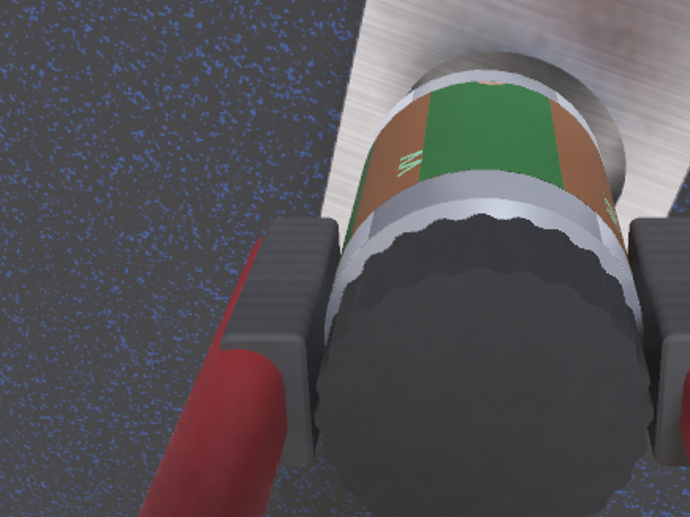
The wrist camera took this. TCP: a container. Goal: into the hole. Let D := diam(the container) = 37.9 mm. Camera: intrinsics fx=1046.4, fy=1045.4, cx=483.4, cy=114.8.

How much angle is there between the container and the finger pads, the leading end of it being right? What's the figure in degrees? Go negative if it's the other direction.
0.0
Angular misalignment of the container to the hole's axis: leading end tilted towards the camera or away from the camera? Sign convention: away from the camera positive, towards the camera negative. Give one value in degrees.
13.6
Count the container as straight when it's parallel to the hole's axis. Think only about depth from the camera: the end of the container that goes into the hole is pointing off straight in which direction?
Away from the camera
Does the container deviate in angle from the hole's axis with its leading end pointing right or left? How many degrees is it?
10.0° left
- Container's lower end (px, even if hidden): [483, 177]
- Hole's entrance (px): [507, 157]
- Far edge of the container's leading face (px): [450, 265]
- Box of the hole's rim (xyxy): [395, 51, 625, 253]
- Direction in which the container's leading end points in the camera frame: [0.00, -0.36, 0.93]
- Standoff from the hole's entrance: 6.8 mm
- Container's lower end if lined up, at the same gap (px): [497, 180]
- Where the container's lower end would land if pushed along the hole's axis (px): [493, 155]
